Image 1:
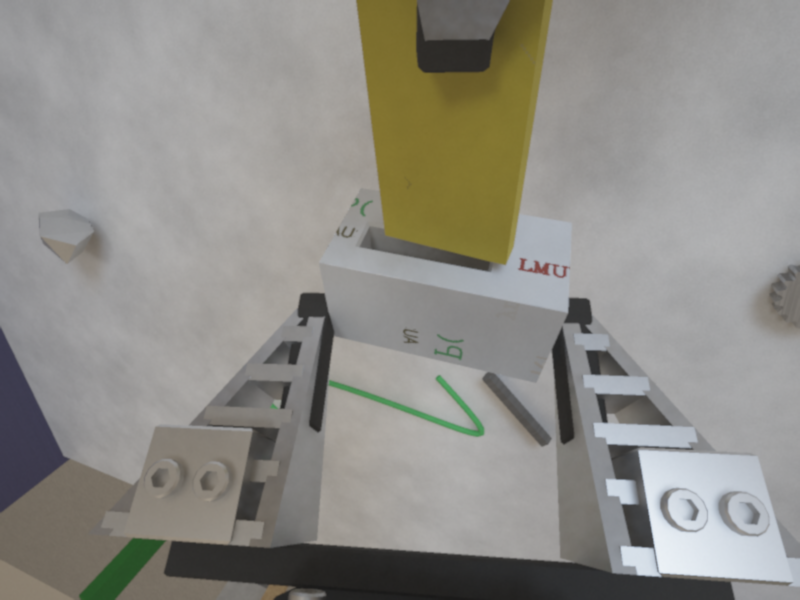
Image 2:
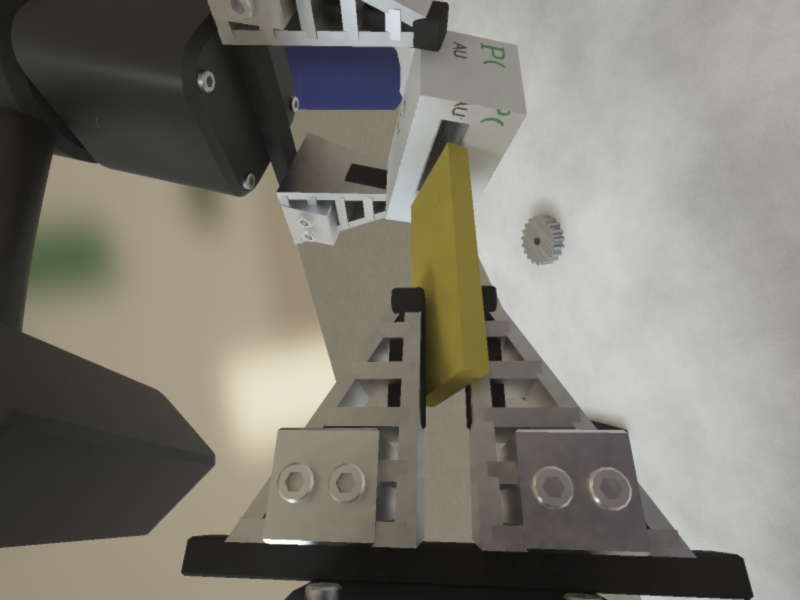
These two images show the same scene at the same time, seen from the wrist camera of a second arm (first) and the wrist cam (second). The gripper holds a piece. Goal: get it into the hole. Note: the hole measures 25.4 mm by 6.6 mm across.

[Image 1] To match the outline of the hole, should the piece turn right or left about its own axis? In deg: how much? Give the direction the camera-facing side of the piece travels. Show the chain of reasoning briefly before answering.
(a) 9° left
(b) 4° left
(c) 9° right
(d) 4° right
Across its tip, its midline runs from (390, 228) to (509, 256)
Matched to the hole, that would run from (387, 234) to (511, 250)
So it's rolled about 9° left
=> c
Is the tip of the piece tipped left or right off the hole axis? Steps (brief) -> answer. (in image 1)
Tip at (447, 241)
20 mm back along its center line: (448, 144)
If it were straight, that would be at (457, 145)
The difference has a component of 8.5 px left
At about 6.42 px/mm, that's 8.5 / 6.42 = 1.3 mm
Its back end leans asin(1.3 / 20) = 4° that way, so its tip points right
=> right
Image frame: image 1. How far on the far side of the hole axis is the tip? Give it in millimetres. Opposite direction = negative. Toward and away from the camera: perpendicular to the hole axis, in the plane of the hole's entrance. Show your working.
Image 1: tip at (447, 241), hole at (426, 245)
Image 2: tip at (436, 178), hole at (440, 162)
Let g be the gap along the axis, d the offset away from image 1's camera, and s the offset to the right in image 1
s ≈ 4.1 mm
In image 1 it looks 0.9 mm out along the axis: 0.74 g + 0.68 d - 0.02 s = 0.9
In image 2 it looks -1.1 mm across the axis (right is positive): 0.99 d - 0.12 s = -1.1
Solving: g = 1.9 mm, d = -0.6 mm
=> -0.6
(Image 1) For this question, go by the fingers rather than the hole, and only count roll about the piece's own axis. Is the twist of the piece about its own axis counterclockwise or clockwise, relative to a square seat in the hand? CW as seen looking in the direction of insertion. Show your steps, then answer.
Across its tip, its midline runs from (390, 228) to (509, 256)
Square in the fingers, that would run from (384, 245) to (511, 237)
So it's rolled about 26° clockwise
=> clockwise
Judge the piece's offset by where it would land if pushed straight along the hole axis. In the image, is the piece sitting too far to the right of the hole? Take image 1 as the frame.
Yes
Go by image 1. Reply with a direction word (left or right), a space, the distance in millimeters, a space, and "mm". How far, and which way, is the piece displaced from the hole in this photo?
right 4.1 mm
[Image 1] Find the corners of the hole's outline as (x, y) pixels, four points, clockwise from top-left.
(369, 223), (493, 246), (488, 269), (358, 244)
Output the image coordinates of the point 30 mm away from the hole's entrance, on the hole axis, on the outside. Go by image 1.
(434, 90)
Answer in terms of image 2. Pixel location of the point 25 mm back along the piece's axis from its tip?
(440, 257)
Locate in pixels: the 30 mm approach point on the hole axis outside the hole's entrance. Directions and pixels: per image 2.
(442, 264)
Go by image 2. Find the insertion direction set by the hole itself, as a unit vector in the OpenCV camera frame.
[0.02, -0.90, 0.43]
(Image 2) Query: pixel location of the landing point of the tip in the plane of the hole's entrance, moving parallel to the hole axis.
(436, 173)
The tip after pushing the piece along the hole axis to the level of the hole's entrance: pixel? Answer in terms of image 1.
(446, 249)
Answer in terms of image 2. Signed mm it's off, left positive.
1.1 mm
